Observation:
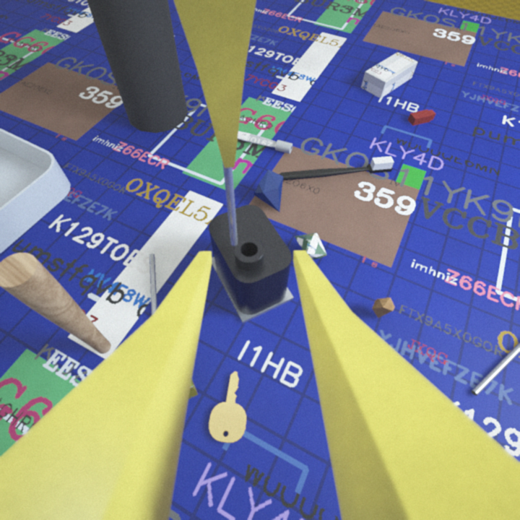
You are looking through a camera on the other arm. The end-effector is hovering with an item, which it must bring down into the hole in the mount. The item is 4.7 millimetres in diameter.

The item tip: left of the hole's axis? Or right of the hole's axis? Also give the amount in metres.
Left, 0.0100 m
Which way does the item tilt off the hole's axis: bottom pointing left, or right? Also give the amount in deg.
Left, 0.2 degrees
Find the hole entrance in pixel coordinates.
[249, 249]
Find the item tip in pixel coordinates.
[234, 243]
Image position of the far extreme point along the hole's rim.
[248, 242]
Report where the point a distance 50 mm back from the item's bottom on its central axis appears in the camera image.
[229, 191]
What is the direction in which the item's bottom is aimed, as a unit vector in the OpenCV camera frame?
[-0.01, 0.54, 0.84]
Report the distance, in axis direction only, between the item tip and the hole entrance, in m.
0.0087 m
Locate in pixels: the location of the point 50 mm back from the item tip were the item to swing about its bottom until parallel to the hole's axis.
[229, 191]
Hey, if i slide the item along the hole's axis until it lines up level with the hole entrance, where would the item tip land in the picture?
[234, 250]
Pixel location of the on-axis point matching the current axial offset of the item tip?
[248, 242]
